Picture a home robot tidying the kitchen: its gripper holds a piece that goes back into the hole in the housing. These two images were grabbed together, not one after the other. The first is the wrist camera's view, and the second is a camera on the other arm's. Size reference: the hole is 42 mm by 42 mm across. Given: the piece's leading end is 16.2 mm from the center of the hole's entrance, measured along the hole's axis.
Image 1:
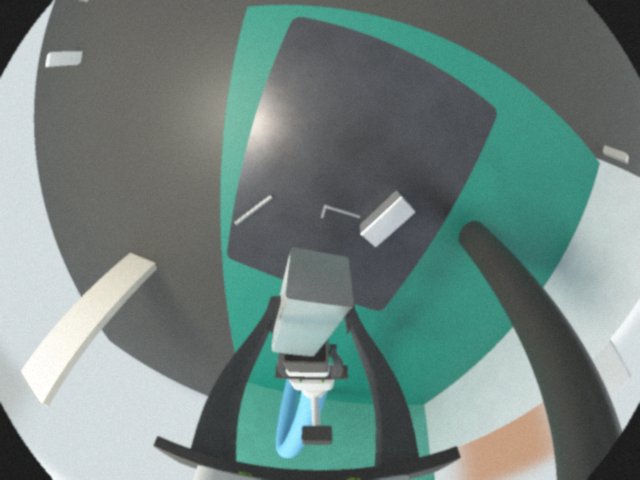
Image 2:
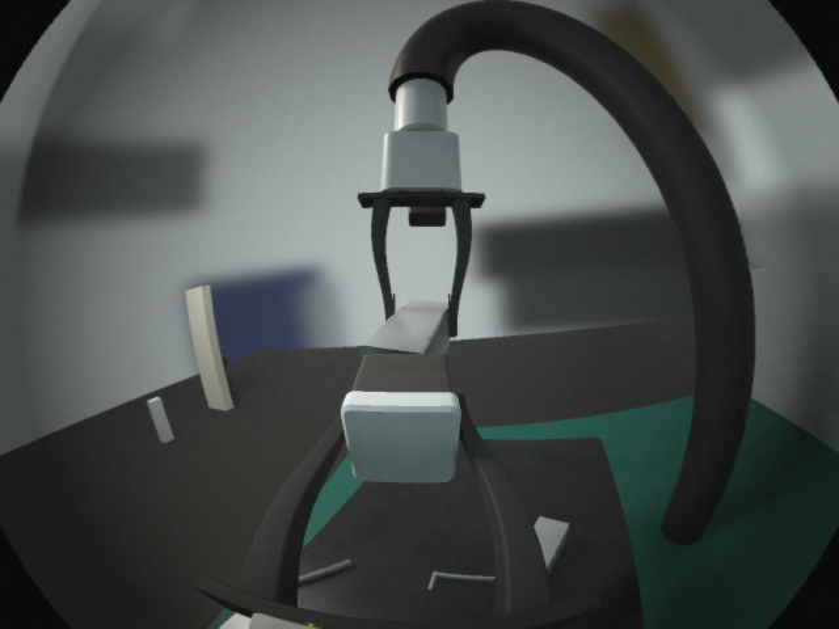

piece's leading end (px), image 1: [294, 334]
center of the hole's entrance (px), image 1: [305, 343]
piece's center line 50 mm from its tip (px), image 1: [304, 312]
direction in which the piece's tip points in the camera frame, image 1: [-0.26, 0.71, 0.65]
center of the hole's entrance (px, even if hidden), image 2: [406, 388]
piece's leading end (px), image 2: [391, 377]
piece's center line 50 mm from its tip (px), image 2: [413, 344]
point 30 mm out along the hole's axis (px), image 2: [407, 364]
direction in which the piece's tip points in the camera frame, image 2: [-0.27, 0.33, -0.90]
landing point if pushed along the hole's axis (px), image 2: [389, 391]
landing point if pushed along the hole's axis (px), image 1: [296, 340]
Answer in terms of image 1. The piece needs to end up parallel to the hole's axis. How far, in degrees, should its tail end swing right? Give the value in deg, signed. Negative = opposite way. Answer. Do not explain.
-15
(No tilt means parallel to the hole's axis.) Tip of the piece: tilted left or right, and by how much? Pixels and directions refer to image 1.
Left by 15°
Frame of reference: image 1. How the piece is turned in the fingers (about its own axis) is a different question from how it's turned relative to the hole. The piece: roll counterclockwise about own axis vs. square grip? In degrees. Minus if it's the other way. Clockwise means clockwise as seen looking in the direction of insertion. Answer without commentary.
0
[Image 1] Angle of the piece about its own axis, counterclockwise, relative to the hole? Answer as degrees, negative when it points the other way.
0
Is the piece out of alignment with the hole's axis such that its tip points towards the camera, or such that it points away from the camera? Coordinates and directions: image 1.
away
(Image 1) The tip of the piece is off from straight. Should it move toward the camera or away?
toward
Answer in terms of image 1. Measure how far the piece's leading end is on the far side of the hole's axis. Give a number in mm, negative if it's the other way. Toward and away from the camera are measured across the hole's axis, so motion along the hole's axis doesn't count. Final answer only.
4.7
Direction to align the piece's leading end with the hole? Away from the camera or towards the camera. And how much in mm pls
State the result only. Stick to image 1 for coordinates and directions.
towards, 4.7 mm
